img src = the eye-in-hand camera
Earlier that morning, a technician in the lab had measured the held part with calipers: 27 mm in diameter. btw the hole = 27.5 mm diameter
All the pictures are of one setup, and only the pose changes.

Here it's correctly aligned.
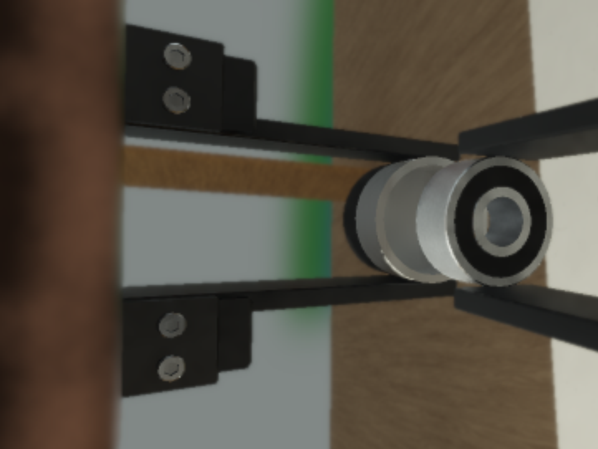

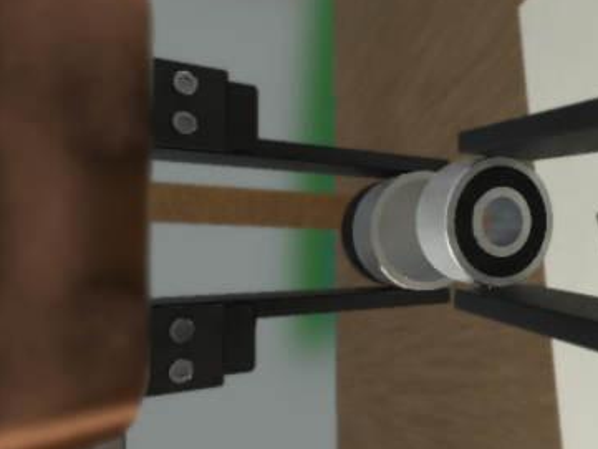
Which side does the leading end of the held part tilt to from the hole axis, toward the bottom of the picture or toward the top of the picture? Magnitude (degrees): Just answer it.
Up, 3°
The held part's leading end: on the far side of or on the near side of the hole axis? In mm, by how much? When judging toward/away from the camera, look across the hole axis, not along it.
Near side, 1.8 mm
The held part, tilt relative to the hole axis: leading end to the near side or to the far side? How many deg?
0°

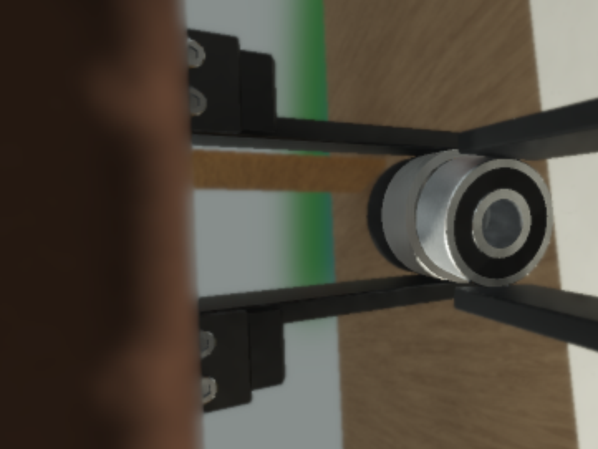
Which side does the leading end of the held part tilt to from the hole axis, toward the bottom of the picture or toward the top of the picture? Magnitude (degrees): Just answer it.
Up, 7°
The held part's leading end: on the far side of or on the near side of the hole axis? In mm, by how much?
Near side, 2.8 mm
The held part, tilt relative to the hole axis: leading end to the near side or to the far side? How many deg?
0°

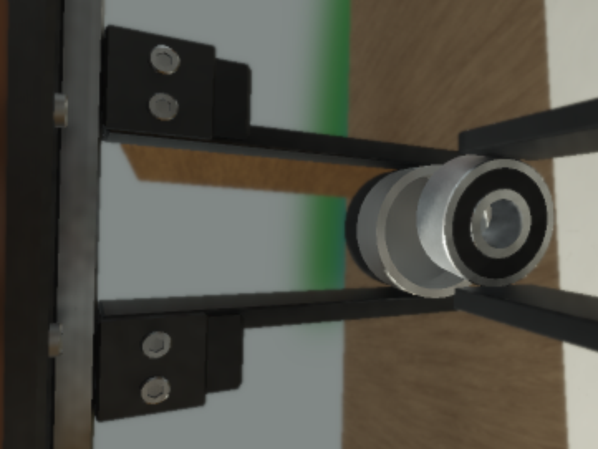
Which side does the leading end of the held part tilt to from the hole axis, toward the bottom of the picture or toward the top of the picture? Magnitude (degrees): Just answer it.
Up, 7°
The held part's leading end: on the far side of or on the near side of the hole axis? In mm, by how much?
Far side, 2.6 mm
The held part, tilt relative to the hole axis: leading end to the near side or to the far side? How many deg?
0°
